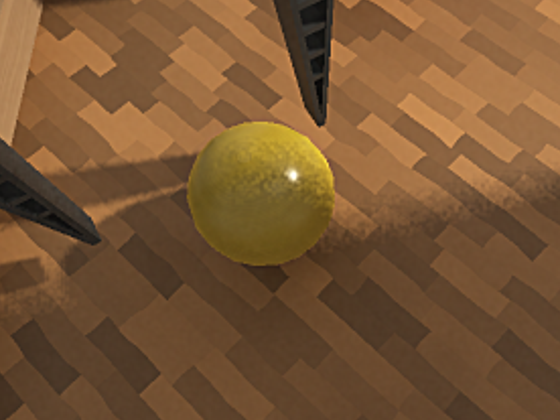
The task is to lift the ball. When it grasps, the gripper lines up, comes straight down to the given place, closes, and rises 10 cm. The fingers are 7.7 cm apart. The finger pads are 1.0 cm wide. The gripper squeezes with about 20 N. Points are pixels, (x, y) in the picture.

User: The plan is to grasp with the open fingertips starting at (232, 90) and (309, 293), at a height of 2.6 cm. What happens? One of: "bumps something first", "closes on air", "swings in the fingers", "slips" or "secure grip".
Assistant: secure grip
